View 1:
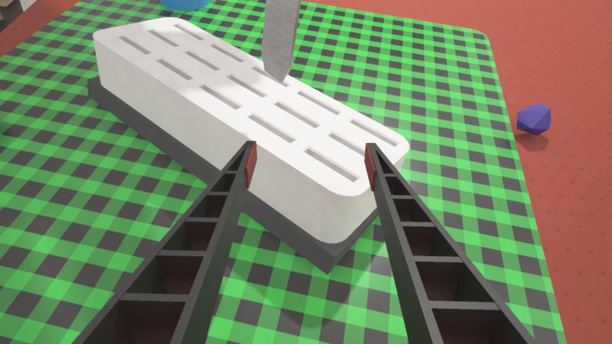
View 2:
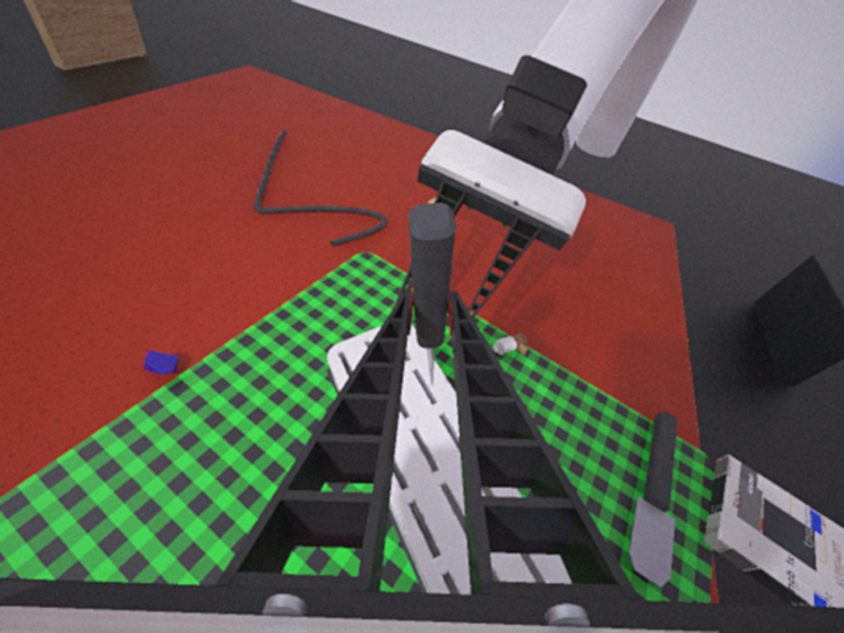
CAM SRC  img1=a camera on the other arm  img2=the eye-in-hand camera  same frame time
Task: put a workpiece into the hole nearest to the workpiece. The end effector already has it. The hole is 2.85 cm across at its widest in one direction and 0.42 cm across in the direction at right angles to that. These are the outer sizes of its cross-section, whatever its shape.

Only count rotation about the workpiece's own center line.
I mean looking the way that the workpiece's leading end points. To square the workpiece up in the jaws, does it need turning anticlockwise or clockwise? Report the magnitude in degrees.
clockwise, 8°
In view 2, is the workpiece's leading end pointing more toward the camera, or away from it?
away
